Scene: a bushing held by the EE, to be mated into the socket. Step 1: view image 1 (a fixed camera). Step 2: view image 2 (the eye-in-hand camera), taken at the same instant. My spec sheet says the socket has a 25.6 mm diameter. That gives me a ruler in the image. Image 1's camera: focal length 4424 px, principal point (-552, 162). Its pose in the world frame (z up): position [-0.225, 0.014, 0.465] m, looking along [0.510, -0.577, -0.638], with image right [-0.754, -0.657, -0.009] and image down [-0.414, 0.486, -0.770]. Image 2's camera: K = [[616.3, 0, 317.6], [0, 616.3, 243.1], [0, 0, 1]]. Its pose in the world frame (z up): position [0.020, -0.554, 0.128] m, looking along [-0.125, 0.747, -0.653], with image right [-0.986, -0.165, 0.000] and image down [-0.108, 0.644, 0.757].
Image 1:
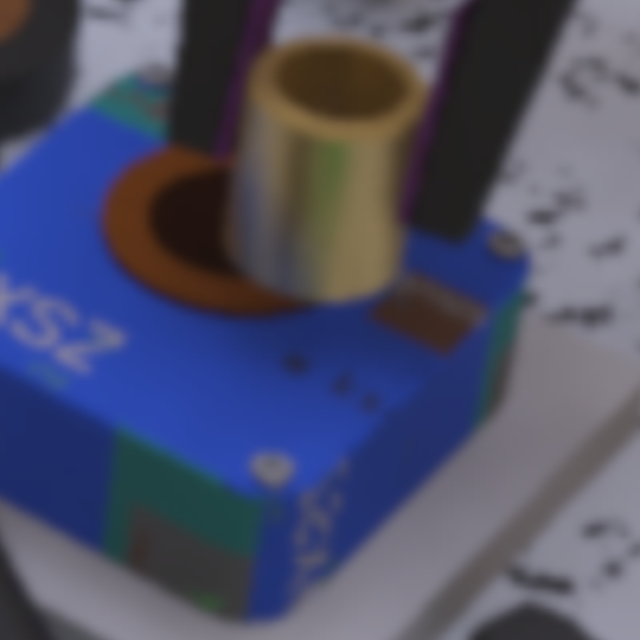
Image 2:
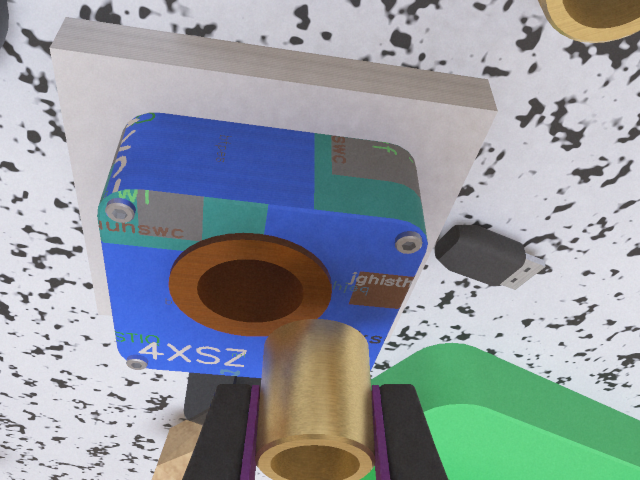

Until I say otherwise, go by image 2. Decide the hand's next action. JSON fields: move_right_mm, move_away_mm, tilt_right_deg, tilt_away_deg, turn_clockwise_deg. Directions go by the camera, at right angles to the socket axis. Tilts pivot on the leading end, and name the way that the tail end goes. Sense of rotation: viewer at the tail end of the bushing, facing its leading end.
{"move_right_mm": -16.4, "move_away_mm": -8.8, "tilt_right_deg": 1, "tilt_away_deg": 3, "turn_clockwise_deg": 0}
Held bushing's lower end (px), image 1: (313, 244)
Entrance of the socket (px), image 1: (233, 222)
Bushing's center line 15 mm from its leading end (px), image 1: (327, 161)
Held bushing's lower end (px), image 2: (316, 350)
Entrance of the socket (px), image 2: (250, 293)
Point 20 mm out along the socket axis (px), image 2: (244, 366)
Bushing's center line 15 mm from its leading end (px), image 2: (315, 406)
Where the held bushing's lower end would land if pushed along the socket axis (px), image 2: (316, 316)
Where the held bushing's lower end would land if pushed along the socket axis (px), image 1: (306, 296)
